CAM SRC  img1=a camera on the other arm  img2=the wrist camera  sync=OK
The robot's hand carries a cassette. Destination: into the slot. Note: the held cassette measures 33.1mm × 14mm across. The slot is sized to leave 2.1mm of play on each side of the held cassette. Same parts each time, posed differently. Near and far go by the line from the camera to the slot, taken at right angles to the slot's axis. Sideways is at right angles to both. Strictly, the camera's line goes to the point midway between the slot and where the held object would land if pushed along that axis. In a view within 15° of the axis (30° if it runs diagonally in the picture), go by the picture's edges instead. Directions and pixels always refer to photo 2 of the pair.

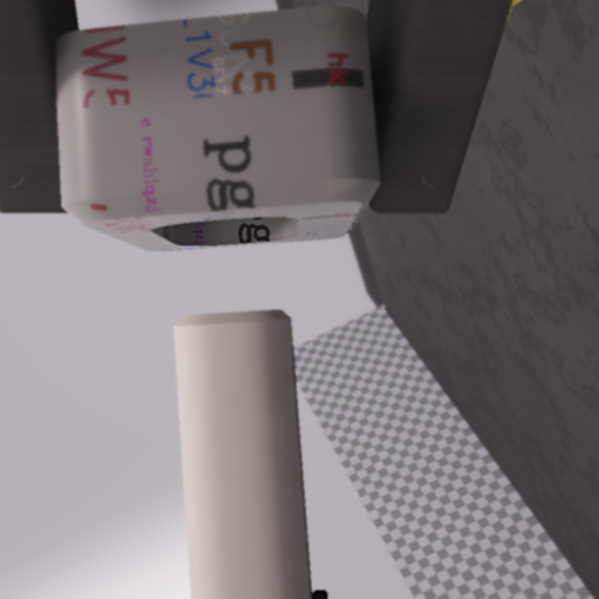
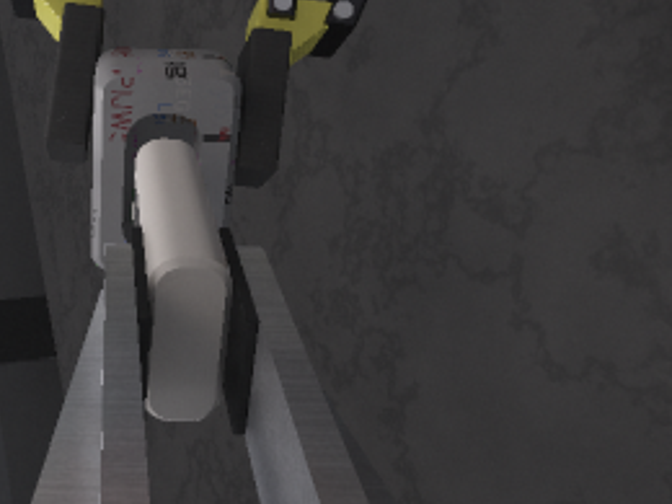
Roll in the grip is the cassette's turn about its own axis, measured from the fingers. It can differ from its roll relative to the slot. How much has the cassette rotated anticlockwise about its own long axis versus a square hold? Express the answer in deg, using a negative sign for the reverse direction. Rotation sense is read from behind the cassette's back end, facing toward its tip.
0

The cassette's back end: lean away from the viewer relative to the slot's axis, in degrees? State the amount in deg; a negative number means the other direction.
0

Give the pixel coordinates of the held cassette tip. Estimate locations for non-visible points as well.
(163, 204)

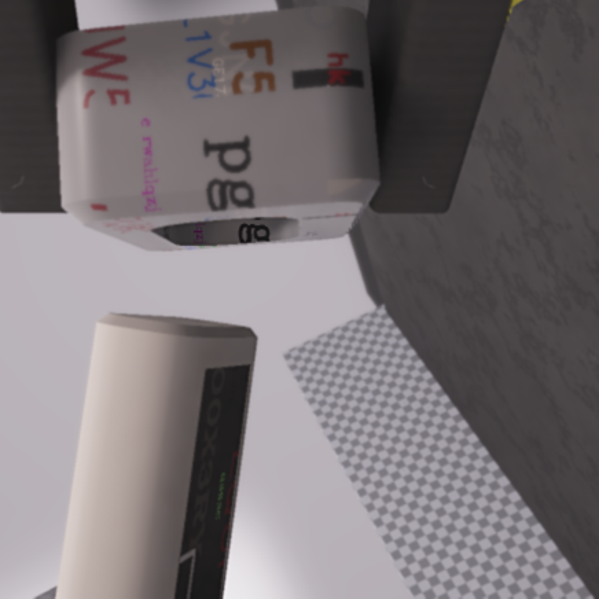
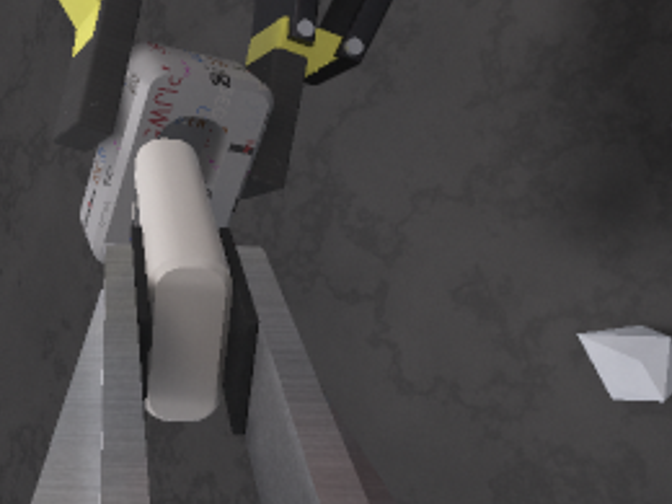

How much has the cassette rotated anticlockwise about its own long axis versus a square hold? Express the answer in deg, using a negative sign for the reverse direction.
0

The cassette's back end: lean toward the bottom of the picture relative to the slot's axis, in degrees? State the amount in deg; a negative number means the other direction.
-2

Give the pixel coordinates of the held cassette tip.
(163, 204)

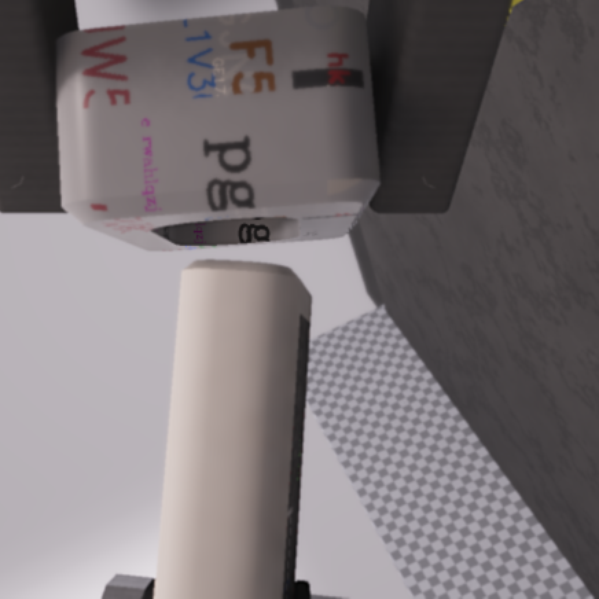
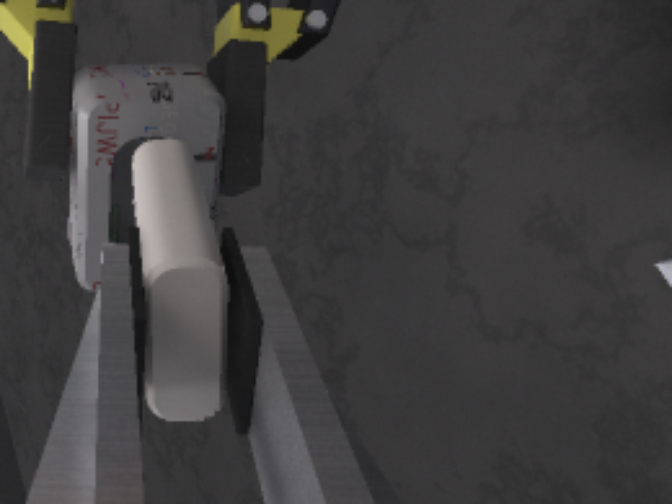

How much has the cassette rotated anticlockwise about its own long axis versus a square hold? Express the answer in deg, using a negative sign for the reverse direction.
4

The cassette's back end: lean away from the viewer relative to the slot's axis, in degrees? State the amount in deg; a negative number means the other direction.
-7

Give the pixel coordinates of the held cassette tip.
(163, 204)

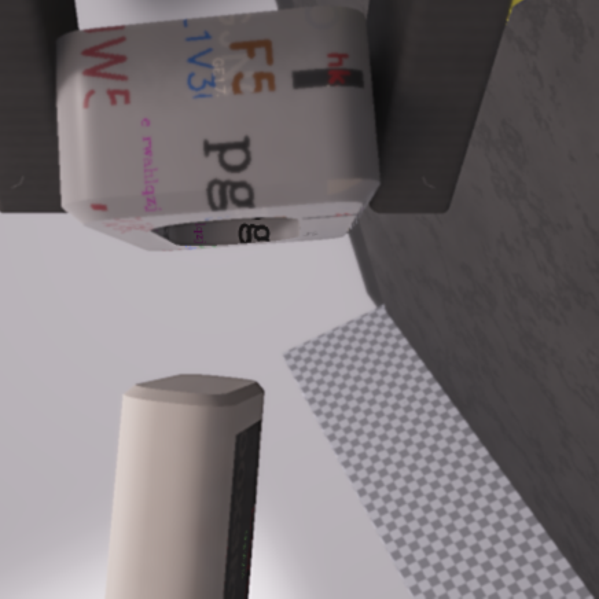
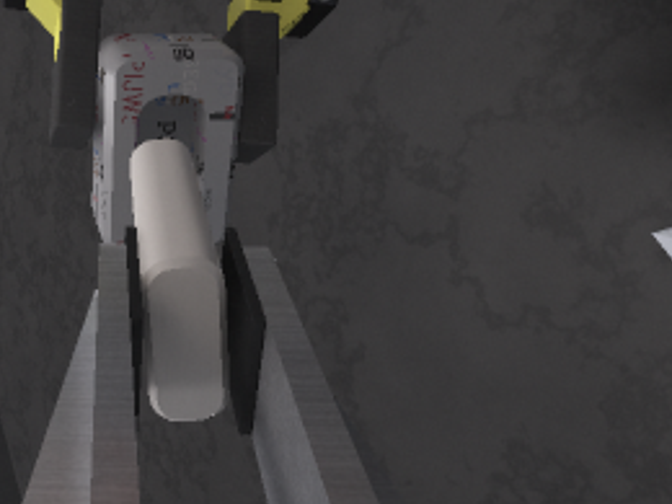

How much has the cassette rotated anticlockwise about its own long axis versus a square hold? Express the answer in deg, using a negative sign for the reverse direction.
7

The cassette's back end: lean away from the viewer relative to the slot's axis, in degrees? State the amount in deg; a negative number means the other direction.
-4

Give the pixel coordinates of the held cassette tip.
(163, 204)

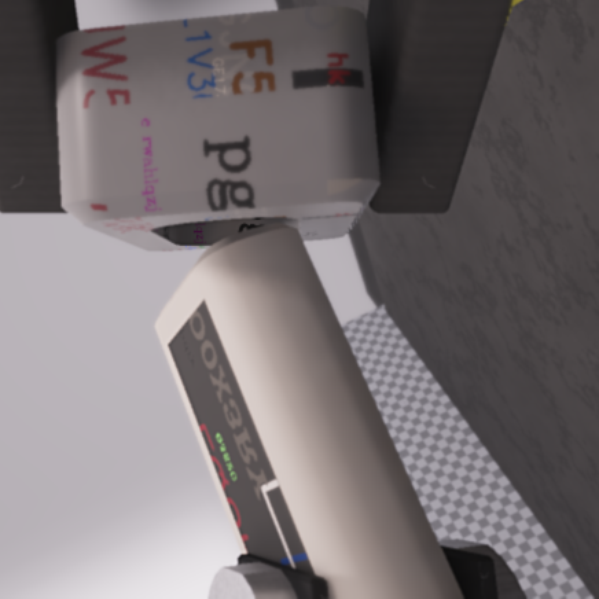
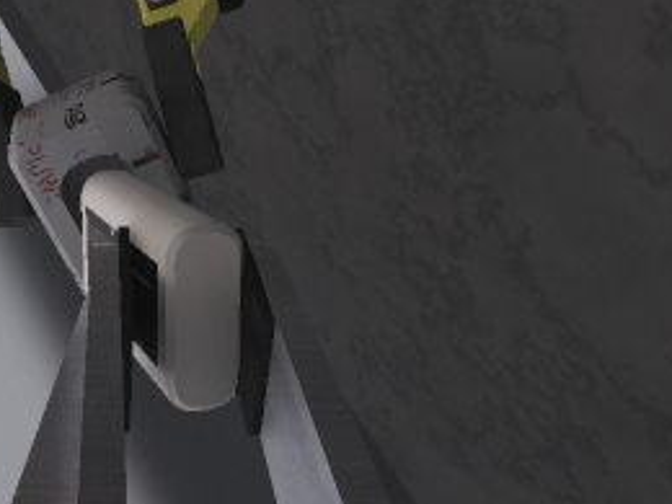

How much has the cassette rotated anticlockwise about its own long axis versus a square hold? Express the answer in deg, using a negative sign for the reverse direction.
3

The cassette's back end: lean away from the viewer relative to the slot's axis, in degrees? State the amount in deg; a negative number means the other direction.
-16

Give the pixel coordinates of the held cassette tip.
(110, 238)
